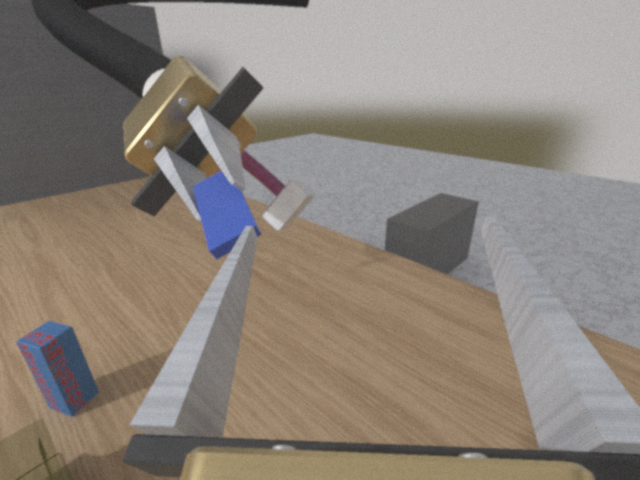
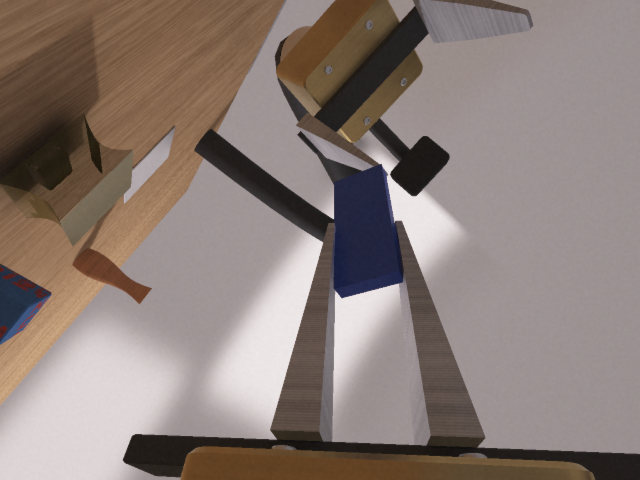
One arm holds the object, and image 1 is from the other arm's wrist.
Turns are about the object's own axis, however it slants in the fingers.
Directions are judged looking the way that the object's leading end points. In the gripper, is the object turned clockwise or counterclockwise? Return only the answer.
counterclockwise
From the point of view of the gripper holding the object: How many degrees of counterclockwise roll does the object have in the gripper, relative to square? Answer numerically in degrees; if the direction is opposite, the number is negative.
21
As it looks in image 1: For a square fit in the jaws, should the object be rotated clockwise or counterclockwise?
counterclockwise
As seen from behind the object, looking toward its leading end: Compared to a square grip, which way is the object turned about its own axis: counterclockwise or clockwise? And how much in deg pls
counterclockwise, 21°
